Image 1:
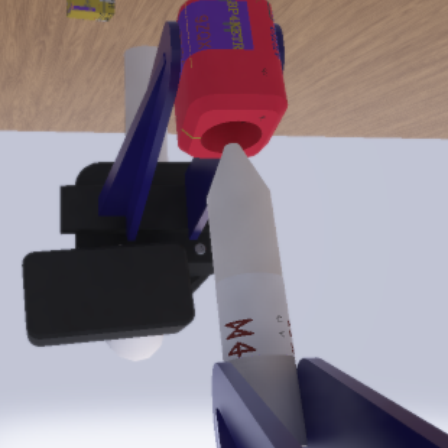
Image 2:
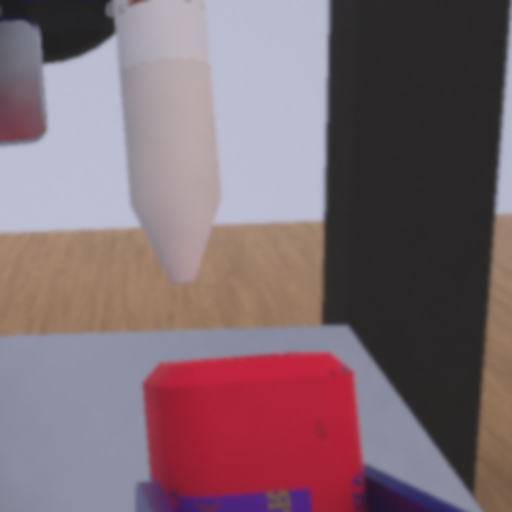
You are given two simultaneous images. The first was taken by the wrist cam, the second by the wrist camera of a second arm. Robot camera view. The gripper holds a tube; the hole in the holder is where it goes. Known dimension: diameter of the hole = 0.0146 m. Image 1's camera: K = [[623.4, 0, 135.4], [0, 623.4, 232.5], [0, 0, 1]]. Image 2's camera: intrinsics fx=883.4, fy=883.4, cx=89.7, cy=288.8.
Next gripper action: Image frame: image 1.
Move the tube 15 mm away from the viewer. Then push it straight in.
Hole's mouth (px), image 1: (231, 137)
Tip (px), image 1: (232, 147)
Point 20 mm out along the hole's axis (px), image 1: (240, 214)
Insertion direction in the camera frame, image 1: [-0.05, -0.92, 0.38]
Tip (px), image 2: (182, 283)
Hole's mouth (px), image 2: (241, 357)
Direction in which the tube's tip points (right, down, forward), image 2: [0.08, 0.99, -0.07]
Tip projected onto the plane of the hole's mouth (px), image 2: (189, 359)
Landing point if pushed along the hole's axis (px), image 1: (226, 103)
